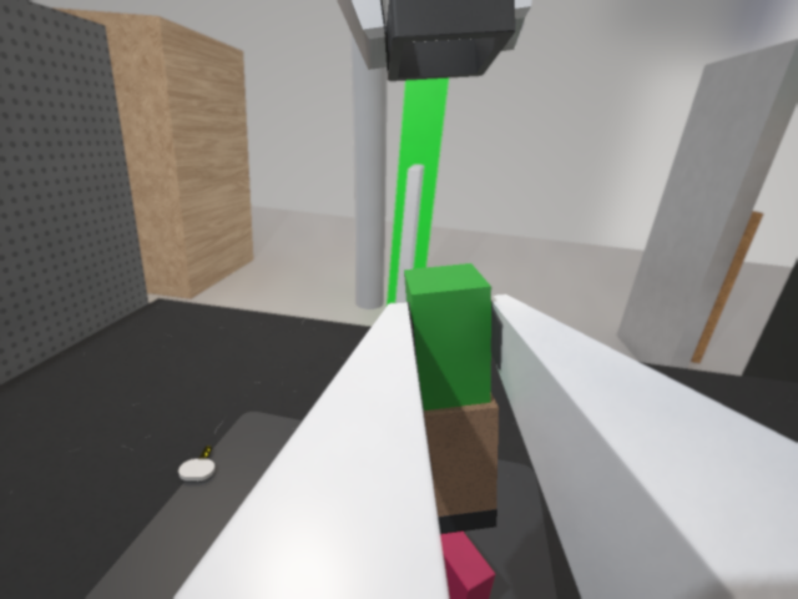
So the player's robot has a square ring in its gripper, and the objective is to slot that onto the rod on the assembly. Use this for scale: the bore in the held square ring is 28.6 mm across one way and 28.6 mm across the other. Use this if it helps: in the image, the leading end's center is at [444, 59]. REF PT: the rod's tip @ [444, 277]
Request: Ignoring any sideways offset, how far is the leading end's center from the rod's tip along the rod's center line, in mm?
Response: 67.6 mm
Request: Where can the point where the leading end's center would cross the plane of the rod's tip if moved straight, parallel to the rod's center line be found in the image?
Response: [450, 259]
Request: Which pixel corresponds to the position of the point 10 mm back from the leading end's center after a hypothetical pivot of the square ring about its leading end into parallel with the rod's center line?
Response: [443, 23]
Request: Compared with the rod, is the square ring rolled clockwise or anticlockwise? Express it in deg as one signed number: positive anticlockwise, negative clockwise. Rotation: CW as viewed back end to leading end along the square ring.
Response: 0.0
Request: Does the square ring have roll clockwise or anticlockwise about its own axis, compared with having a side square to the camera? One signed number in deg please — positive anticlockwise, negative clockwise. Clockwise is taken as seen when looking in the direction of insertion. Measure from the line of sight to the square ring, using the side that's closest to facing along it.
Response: 11.4
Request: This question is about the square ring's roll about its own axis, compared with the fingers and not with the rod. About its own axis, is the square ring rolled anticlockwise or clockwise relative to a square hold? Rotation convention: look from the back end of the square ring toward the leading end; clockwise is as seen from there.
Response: anticlockwise
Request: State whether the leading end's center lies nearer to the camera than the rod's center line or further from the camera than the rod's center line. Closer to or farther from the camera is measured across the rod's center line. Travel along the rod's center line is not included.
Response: further
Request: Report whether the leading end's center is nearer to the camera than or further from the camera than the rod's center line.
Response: further
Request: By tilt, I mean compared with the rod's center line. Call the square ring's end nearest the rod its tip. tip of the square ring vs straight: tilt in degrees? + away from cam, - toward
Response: -11.9°
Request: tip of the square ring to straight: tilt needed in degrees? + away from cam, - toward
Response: +11.9°
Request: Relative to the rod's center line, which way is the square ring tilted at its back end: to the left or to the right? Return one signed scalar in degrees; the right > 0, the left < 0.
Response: -1.3
